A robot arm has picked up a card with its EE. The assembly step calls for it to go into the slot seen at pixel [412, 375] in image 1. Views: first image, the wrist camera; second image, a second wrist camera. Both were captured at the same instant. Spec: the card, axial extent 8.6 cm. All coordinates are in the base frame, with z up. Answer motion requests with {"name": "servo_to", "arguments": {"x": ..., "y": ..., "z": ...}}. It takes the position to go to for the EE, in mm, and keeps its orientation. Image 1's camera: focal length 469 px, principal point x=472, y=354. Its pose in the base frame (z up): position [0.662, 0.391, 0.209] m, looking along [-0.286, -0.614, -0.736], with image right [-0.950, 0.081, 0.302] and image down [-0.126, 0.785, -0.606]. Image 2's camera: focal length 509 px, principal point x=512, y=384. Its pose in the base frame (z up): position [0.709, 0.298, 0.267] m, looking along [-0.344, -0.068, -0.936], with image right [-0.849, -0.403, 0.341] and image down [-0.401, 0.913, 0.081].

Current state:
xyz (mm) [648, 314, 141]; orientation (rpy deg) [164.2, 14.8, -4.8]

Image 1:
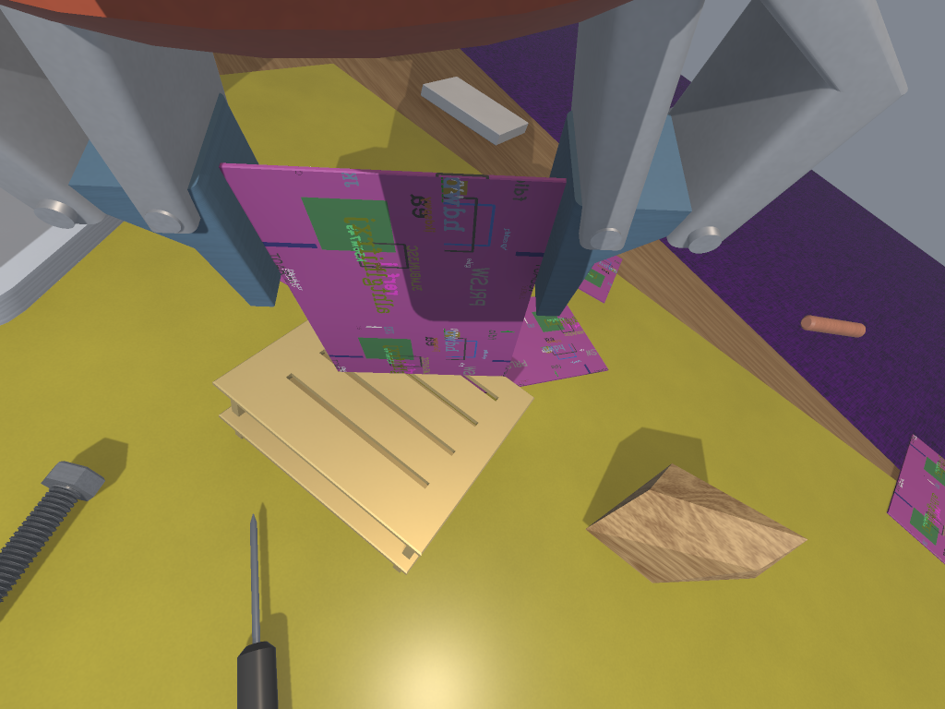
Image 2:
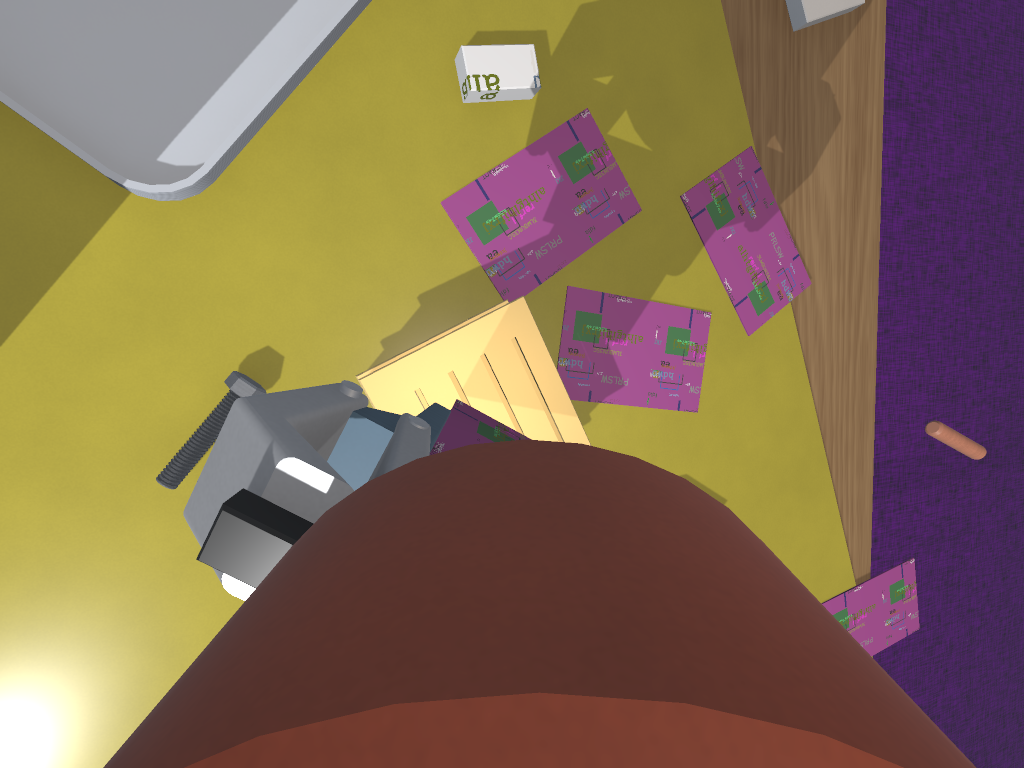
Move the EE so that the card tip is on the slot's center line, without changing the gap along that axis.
{"name": "servo_to", "arguments": {"x": 650, "y": 309, "z": 141}}

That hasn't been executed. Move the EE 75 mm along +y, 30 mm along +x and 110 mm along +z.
{"name": "servo_to", "arguments": {"x": 678, "y": 389, "z": 251}}
